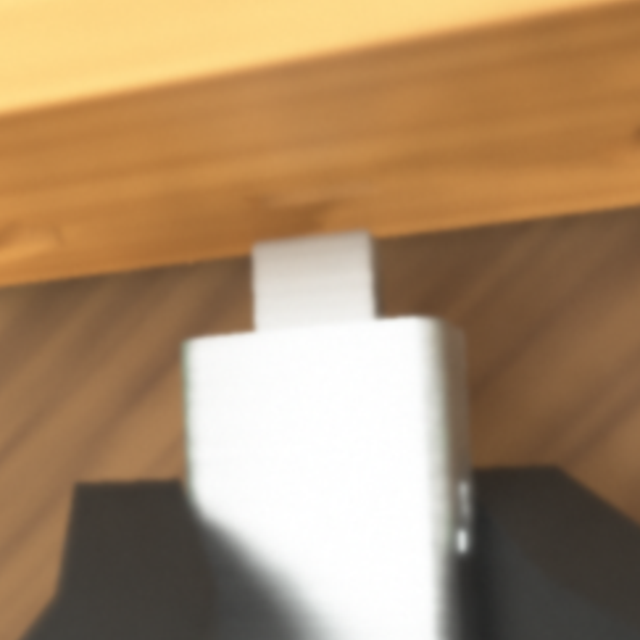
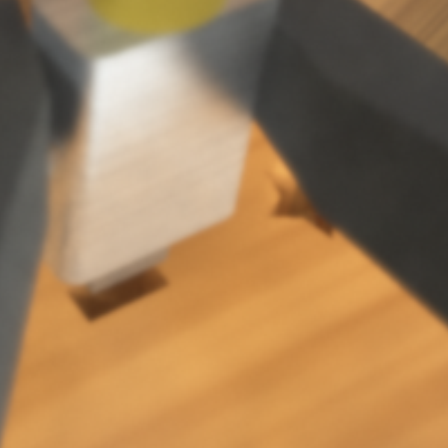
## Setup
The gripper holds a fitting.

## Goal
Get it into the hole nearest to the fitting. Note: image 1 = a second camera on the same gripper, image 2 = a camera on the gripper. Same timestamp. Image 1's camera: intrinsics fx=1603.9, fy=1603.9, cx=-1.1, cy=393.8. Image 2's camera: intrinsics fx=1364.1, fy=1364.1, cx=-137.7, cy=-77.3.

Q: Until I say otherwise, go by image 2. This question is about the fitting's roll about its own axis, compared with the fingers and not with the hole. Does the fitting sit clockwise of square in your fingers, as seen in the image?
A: No
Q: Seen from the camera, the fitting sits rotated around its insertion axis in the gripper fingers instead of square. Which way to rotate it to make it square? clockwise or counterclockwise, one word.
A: clockwise
